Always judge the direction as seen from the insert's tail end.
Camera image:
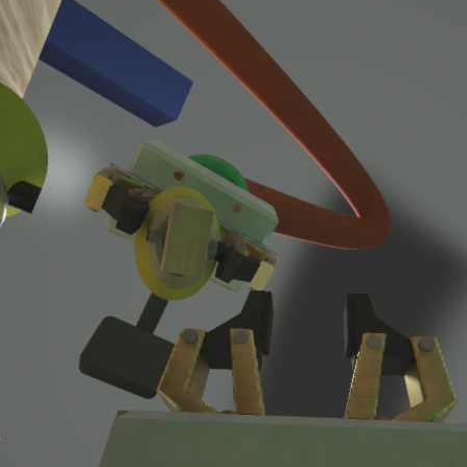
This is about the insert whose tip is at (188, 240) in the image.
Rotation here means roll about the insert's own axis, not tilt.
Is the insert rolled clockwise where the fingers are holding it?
yes
